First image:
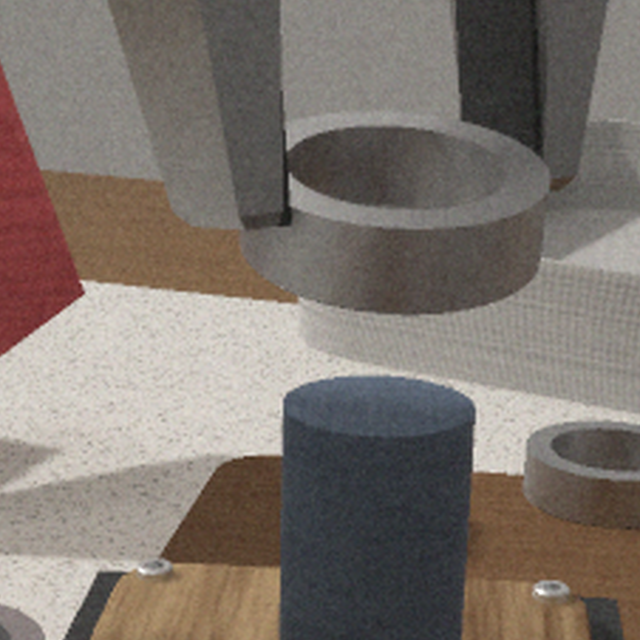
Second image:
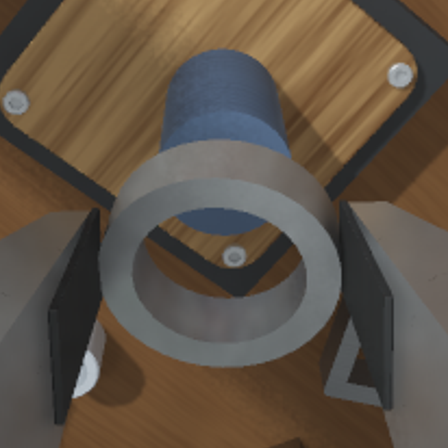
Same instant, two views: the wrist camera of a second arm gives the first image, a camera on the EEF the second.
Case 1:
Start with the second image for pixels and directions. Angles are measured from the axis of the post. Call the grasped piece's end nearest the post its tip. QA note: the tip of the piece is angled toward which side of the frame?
Right
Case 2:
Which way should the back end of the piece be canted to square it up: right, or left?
It should be canted right.
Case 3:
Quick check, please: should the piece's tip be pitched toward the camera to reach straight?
No
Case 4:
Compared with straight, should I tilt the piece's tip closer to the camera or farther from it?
Farther from the camera.
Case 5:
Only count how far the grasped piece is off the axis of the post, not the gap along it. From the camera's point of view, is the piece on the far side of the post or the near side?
The far side
